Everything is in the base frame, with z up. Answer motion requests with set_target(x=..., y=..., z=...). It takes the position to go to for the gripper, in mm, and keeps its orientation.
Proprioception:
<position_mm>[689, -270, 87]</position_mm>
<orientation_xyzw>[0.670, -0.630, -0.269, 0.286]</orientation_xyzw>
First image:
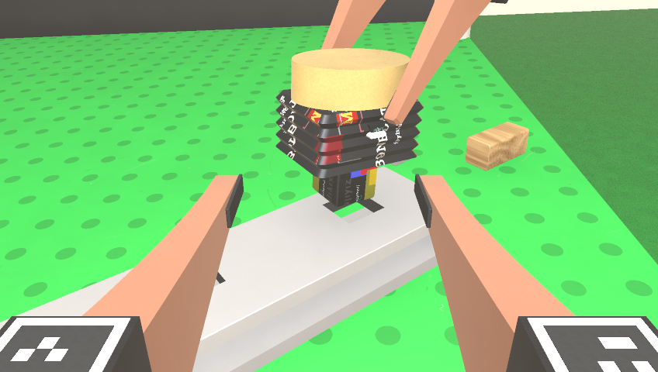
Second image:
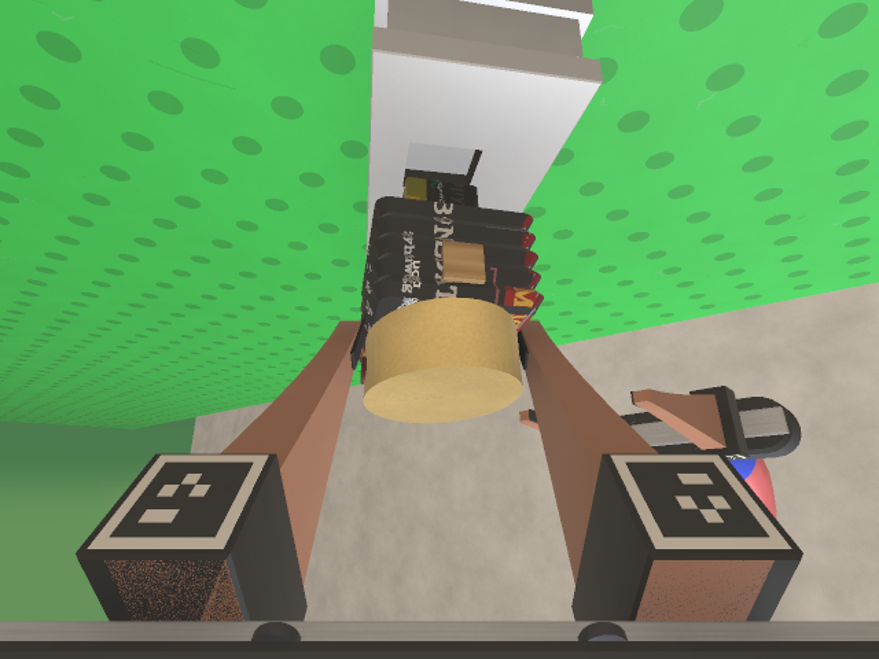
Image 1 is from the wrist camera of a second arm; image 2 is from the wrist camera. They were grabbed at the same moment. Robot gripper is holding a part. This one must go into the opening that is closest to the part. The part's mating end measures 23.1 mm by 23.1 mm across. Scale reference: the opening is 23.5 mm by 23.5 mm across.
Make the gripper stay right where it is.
set_target(x=689, y=-270, z=87)

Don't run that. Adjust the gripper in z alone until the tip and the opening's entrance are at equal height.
set_target(x=689, y=-270, z=77)
